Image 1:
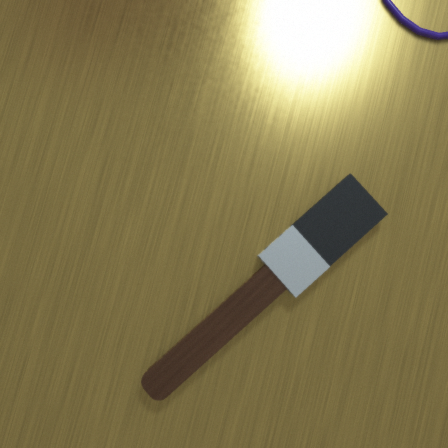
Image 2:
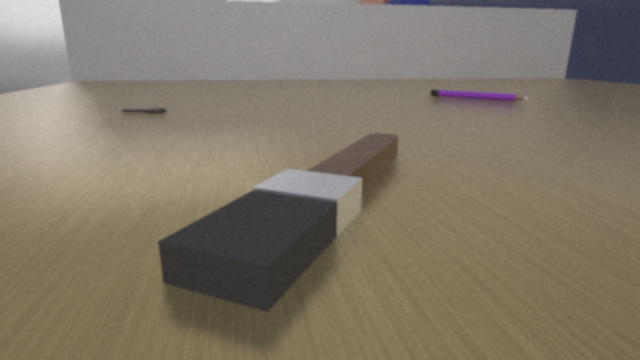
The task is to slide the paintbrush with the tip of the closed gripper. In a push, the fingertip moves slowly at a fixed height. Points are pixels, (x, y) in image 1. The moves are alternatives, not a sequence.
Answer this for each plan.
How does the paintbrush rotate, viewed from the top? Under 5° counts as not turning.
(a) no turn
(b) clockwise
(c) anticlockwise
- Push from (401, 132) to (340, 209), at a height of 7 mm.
a
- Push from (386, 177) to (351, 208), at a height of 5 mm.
a
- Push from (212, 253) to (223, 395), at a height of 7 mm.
c
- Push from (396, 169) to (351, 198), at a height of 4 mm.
a
